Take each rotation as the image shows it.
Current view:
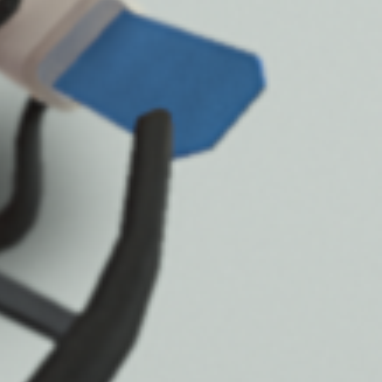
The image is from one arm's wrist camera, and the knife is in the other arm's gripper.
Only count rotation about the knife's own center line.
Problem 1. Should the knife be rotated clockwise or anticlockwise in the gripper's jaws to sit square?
anticlockwise
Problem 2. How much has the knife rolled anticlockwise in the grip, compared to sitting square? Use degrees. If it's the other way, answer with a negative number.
-9.9
